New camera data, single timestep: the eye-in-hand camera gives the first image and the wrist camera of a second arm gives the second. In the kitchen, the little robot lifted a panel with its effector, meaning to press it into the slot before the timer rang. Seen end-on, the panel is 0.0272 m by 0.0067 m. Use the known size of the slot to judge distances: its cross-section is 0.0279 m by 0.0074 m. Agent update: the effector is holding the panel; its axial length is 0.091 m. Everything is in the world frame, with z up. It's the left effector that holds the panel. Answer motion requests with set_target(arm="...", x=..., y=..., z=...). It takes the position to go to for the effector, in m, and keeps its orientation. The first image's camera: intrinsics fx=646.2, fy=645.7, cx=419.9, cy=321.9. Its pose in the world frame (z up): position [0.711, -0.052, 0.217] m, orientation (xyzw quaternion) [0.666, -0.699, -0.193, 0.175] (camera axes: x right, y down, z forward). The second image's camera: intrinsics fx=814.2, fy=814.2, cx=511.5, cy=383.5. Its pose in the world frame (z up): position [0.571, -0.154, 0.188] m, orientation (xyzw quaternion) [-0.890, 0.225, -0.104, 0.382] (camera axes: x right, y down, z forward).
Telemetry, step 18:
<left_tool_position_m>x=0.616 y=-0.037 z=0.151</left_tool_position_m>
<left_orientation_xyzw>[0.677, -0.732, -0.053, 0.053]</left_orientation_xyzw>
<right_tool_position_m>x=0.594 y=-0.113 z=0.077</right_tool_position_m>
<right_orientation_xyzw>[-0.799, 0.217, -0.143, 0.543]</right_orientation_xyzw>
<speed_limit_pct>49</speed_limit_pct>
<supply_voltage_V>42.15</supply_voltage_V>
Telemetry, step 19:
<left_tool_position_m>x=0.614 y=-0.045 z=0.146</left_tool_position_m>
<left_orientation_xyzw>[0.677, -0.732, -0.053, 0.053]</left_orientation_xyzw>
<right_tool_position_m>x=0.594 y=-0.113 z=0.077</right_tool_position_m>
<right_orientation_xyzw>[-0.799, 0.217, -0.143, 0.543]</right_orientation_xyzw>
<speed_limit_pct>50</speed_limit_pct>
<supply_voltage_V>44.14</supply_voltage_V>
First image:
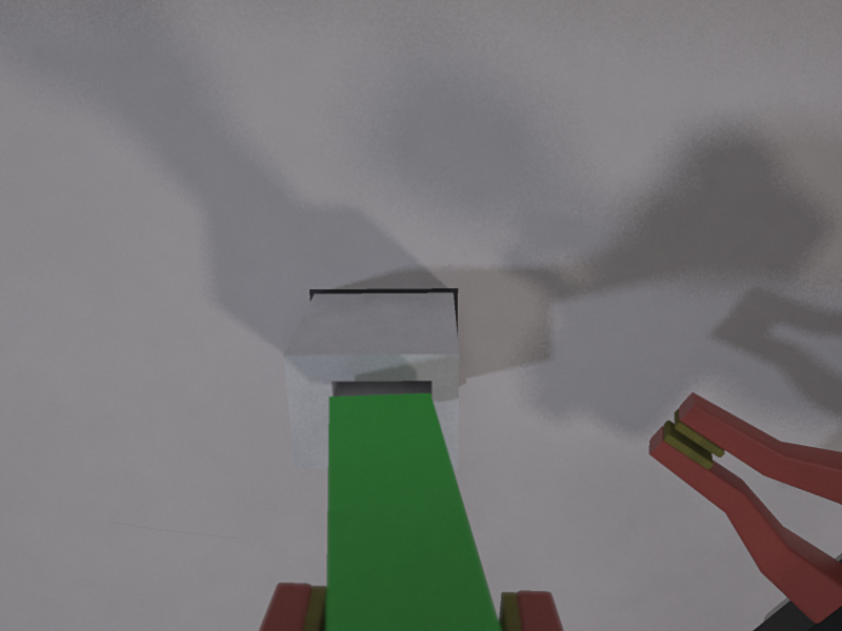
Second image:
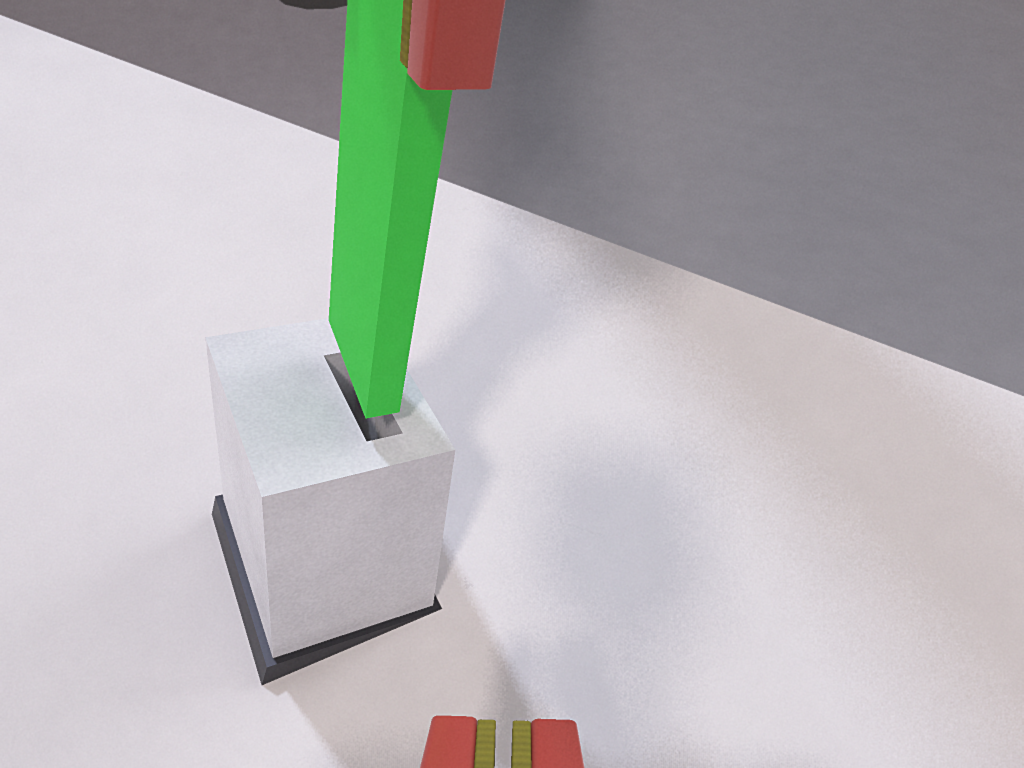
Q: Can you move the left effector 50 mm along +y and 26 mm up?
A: set_target(arm="left", x=0.614, y=0.005, z=0.172)
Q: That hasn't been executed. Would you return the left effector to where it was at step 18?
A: set_target(arm="left", x=0.616, y=-0.037, z=0.151)
